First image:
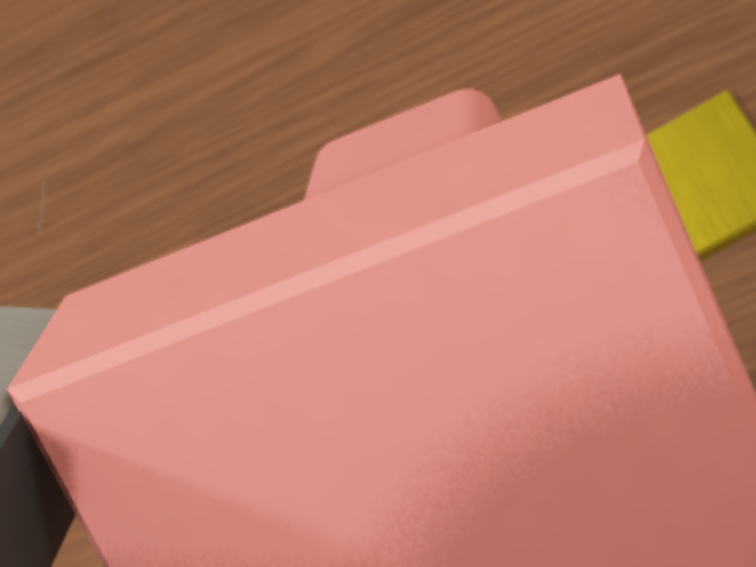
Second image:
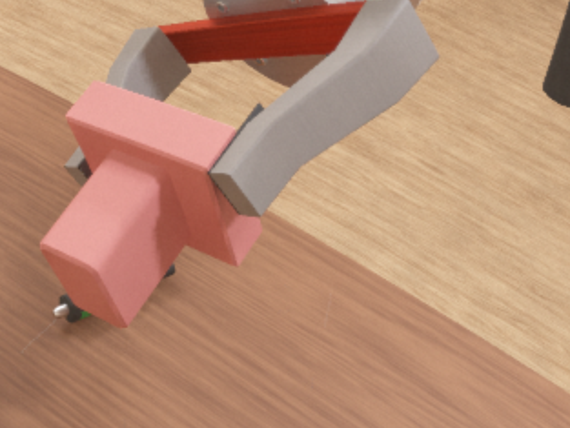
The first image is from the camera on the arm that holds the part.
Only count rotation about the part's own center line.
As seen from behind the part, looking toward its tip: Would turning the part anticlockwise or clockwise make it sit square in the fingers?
clockwise

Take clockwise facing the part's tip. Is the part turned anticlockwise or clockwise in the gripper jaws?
clockwise

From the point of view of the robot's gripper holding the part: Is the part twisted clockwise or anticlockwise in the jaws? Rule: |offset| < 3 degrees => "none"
anticlockwise

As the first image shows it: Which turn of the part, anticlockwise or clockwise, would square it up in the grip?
clockwise
